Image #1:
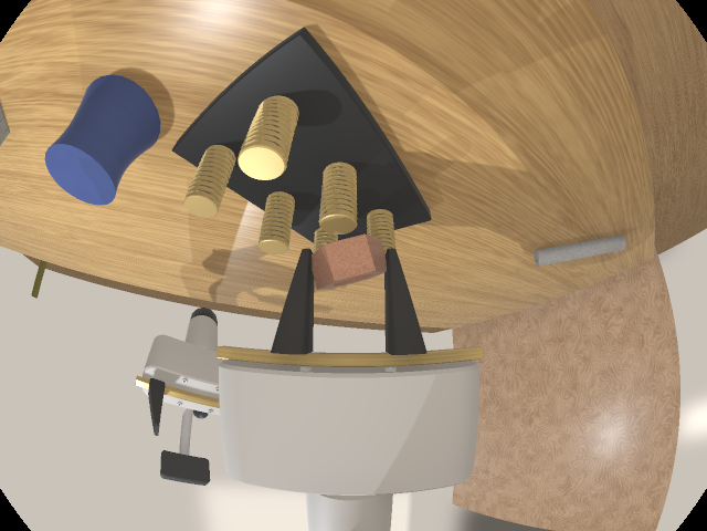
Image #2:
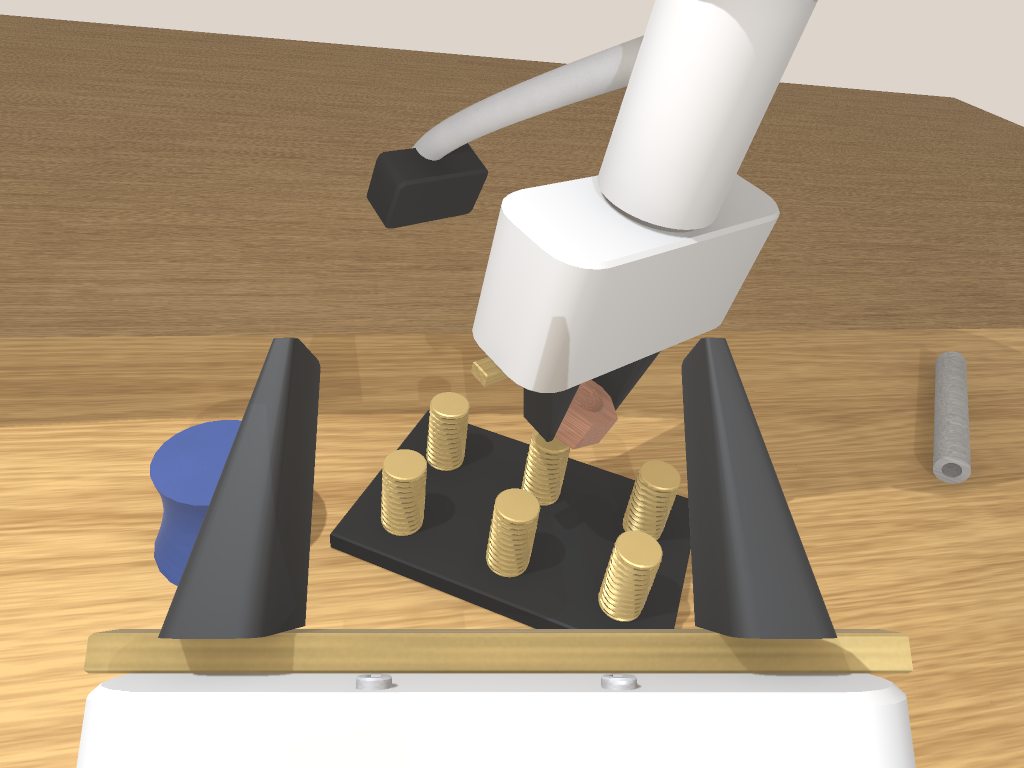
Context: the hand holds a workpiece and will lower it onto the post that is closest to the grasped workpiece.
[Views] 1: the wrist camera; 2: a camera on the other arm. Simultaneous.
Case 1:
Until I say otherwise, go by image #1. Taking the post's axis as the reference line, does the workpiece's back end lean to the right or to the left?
right
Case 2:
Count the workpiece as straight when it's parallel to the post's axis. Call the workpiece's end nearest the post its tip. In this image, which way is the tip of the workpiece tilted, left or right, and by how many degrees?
Left, 16 degrees
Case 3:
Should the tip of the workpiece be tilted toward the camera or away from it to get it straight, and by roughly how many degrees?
Away from the camera, 13°
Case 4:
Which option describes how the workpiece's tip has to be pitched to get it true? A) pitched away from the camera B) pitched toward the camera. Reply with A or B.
A
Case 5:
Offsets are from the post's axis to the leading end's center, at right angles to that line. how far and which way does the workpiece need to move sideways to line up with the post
3.8 mm left
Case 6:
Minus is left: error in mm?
3.8 mm
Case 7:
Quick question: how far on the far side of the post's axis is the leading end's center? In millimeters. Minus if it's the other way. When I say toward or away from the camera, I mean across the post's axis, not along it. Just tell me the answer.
+2.7
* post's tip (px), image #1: [337, 225]
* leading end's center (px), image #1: [344, 247]
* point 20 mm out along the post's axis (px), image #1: [336, 261]
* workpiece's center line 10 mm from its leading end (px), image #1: [349, 266]
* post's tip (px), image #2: [551, 437]
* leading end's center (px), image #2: [565, 420]
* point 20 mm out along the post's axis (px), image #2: [558, 404]
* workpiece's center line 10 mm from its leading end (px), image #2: [576, 406]
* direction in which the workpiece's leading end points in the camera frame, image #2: [-0.47, 0.70, 0.54]
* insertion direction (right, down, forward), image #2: [-0.12, 0.80, 0.59]
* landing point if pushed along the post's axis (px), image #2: [561, 438]
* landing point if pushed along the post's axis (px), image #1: [345, 228]
